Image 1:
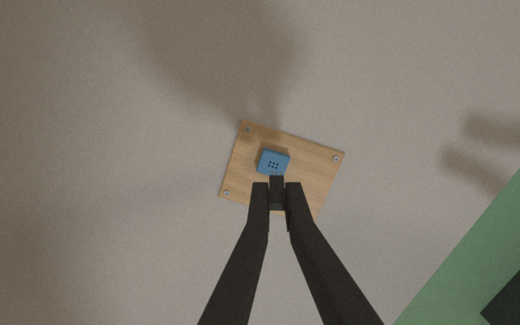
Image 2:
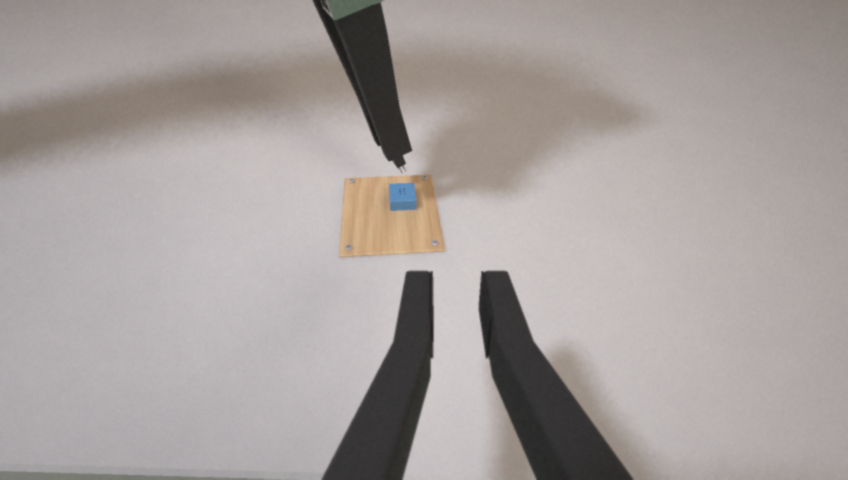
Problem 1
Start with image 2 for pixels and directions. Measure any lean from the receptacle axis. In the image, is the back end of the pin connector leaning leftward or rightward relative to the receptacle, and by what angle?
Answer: Leftward, 17°

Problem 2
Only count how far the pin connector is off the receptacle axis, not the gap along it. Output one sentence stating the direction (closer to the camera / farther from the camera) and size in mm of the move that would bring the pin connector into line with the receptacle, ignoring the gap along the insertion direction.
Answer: Move it 1 mm farther from the camera.

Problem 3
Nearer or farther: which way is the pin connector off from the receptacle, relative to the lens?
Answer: Nearer
